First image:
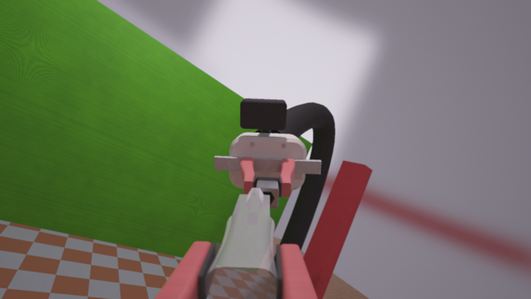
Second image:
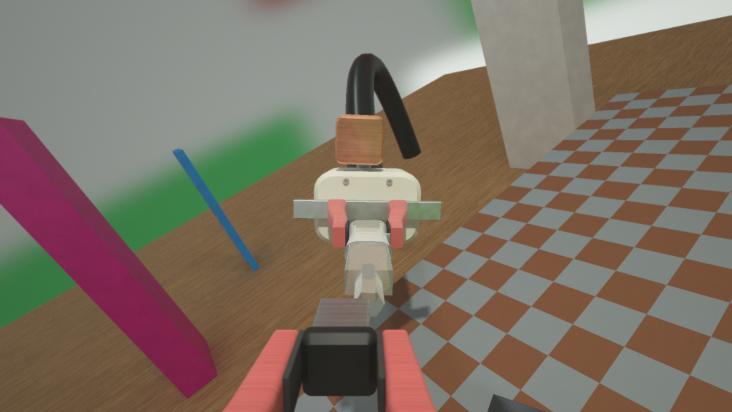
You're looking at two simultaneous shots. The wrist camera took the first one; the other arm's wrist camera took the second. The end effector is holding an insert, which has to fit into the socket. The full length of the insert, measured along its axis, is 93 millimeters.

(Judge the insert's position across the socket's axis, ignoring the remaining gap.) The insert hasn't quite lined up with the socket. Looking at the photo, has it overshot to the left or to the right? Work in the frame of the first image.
It has overshot to the left.

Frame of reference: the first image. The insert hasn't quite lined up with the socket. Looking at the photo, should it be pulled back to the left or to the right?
It should be pulled back to the right.

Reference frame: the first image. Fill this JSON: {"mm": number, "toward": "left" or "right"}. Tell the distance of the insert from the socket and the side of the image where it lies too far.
{"mm": 7.7, "toward": "left"}

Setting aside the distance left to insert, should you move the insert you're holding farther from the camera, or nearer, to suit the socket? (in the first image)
Farther

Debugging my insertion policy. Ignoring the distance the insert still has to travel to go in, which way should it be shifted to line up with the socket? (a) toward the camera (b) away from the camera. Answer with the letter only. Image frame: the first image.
b

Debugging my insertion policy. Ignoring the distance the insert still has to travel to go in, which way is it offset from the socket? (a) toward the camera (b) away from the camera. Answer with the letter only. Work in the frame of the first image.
a
